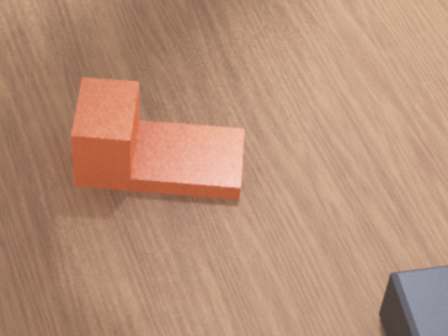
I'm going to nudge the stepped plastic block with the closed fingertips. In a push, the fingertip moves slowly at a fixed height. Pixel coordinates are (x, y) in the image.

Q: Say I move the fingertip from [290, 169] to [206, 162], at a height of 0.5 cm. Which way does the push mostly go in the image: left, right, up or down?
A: left

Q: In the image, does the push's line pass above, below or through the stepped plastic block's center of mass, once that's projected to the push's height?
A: Through it

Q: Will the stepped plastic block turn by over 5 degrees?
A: No.
